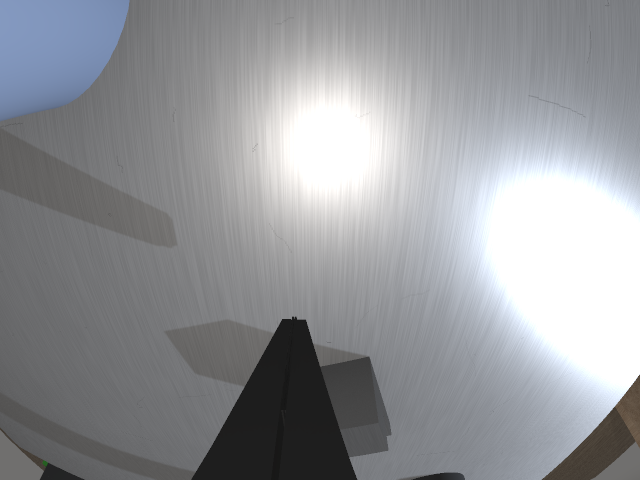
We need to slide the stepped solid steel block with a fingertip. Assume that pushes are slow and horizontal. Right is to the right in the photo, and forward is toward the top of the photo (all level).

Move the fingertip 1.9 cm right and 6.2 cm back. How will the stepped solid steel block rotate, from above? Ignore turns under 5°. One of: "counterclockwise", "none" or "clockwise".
none

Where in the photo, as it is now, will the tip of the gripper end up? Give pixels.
(340, 420)

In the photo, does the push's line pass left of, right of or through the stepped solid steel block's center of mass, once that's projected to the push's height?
Through it

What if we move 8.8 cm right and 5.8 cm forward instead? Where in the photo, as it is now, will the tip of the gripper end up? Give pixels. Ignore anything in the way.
(557, 184)

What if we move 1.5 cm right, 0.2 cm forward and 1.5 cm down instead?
(336, 302)

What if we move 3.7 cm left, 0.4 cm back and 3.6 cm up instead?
(172, 408)

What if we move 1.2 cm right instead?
(327, 332)

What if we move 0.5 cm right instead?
(309, 332)

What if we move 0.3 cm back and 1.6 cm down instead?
(298, 310)

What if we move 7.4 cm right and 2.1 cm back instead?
(470, 361)

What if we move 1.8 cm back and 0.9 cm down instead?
(298, 347)
